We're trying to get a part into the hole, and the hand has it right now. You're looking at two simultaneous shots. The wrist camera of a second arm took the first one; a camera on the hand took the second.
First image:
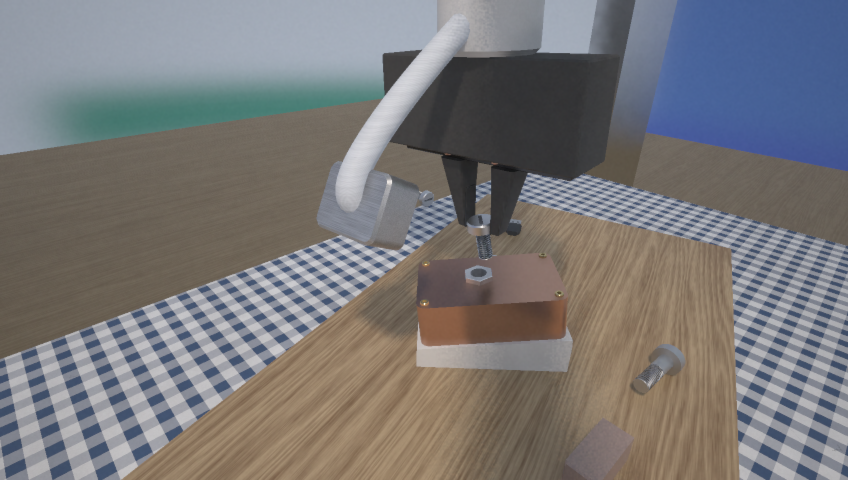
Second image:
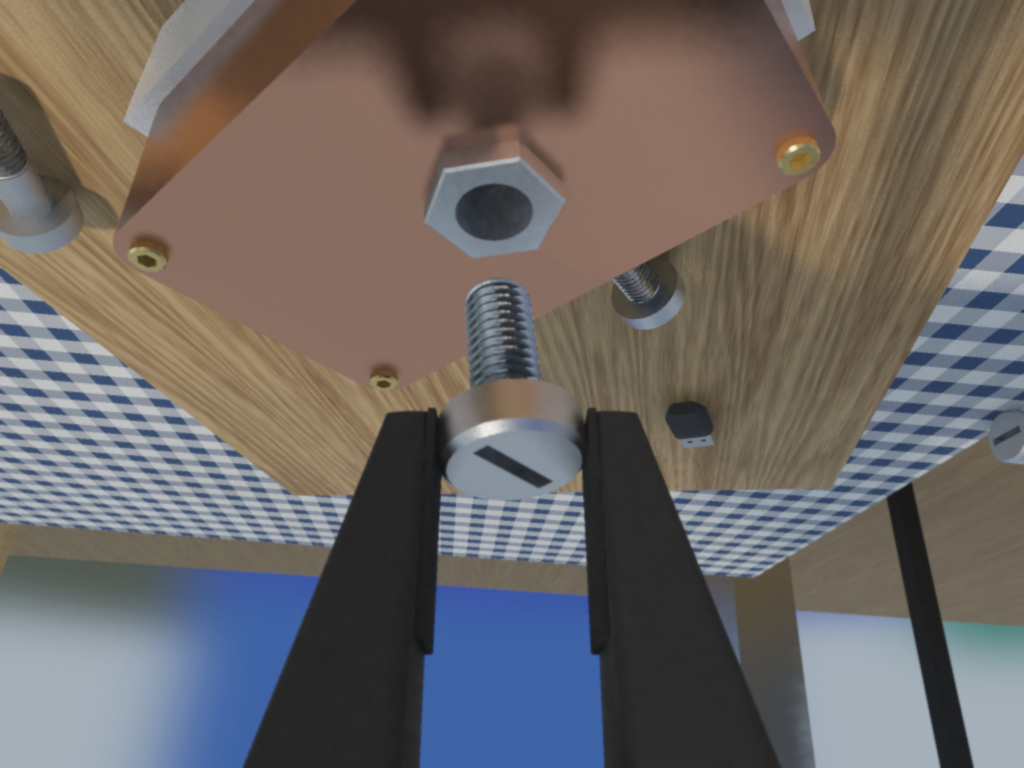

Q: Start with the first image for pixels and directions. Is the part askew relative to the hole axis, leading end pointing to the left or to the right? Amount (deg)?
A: 5.1 degrees right

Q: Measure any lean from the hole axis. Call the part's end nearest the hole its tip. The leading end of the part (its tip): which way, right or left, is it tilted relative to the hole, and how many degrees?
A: Right, 5.1°

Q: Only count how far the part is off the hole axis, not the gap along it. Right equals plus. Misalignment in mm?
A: 5.5 mm

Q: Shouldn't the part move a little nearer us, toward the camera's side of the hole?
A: Yes

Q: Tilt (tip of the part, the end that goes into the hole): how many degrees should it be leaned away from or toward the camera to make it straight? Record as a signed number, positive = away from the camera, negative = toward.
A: -2.3°

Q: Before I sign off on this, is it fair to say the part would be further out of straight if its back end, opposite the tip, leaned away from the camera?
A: No
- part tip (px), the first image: [485, 256]
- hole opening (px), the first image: [478, 272]
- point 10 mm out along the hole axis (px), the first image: [477, 260]
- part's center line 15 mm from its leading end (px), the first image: [483, 237]
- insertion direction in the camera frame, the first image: [0.10, 0.89, 0.44]
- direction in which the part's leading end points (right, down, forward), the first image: [0.19, 0.87, 0.46]
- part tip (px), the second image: [497, 299]
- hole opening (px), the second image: [494, 213]
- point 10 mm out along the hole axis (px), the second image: [496, 266]
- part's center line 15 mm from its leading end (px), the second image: [505, 379]
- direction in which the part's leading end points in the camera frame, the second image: [-0.09, -0.79, 0.60]
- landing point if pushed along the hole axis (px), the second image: [495, 258]
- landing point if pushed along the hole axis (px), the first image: [486, 266]

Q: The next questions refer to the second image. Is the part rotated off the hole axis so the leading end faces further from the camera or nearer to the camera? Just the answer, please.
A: further

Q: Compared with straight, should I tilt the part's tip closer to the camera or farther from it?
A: Closer to the camera.
